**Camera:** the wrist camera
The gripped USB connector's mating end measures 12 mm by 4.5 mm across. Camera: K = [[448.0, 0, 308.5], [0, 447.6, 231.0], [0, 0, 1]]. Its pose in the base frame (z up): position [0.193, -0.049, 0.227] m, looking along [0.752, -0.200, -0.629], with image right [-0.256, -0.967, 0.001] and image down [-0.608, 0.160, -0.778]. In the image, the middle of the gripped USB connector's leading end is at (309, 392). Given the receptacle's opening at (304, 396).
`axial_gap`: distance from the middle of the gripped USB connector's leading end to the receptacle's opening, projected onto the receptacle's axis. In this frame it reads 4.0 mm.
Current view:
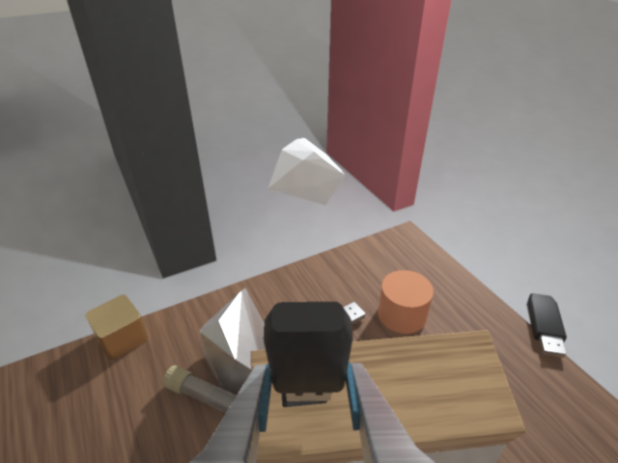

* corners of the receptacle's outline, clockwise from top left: (281, 389), (325, 384), (327, 403), (282, 407)
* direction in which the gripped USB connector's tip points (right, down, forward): [0.00, 0.61, 0.80]
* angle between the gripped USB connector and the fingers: 51°
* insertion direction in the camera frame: [-0.03, 0.61, 0.79]
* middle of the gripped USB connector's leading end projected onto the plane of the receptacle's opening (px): (308, 397)
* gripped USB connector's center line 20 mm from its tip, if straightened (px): (311, 365)
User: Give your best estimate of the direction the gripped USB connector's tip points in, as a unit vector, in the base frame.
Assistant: [0.23, -0.07, -0.97]
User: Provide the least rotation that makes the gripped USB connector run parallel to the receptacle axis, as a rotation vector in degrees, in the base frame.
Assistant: [2, 0, 0]
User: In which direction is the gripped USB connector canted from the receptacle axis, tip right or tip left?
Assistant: right
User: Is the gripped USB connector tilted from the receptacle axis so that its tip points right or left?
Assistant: right
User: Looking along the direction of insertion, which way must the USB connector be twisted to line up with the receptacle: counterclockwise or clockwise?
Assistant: counterclockwise
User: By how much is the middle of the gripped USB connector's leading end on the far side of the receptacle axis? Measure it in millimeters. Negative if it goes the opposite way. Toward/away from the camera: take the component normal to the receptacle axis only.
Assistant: -0.2
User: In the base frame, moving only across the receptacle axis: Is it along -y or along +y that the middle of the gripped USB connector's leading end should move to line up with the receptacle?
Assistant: +y
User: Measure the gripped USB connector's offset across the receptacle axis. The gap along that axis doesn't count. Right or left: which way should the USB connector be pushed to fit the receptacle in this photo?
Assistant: It should be pushed to the left.
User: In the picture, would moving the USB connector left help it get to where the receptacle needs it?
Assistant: Yes
